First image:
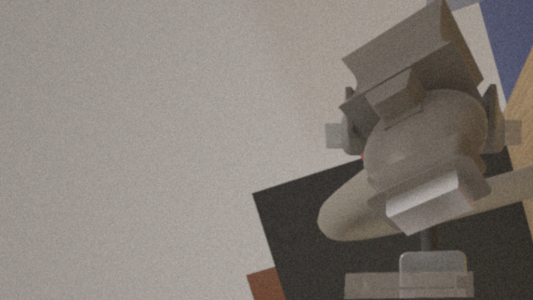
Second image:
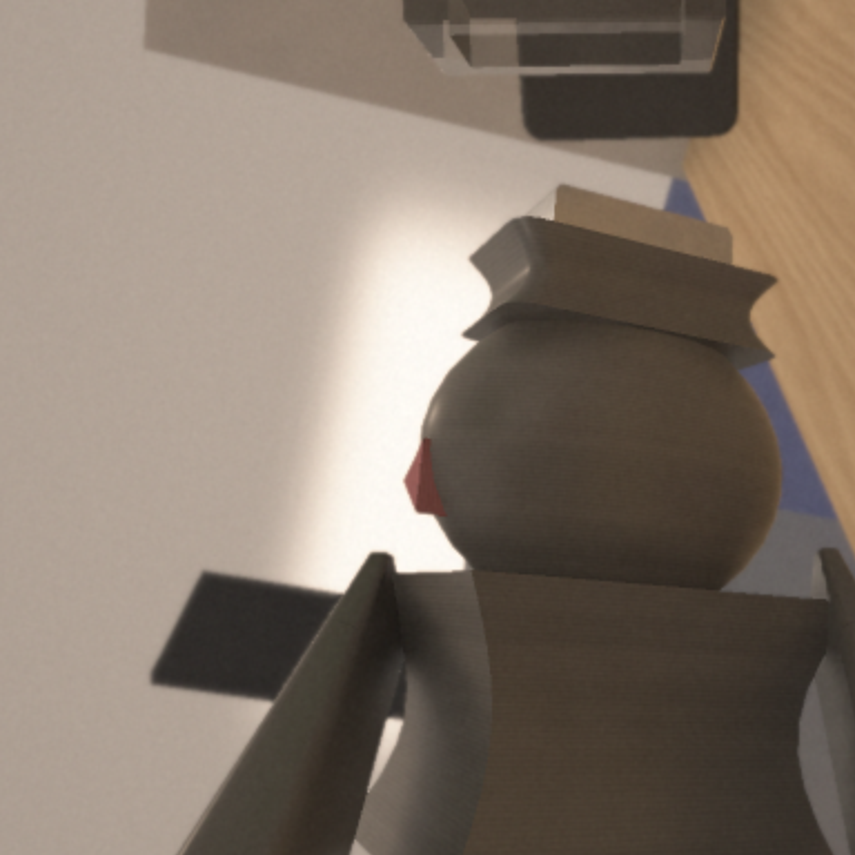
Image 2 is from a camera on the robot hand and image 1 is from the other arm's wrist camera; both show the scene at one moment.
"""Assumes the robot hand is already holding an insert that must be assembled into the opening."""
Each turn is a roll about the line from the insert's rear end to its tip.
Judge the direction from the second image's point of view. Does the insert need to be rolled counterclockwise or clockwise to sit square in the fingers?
counterclockwise

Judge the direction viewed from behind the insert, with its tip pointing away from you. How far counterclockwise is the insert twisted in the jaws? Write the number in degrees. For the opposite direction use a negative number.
-28

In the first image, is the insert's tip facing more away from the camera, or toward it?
toward

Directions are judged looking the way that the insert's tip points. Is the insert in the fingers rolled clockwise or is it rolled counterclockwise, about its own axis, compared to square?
clockwise

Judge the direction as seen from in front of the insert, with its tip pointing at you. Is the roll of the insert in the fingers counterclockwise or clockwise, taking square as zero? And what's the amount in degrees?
counterclockwise, 28 deg
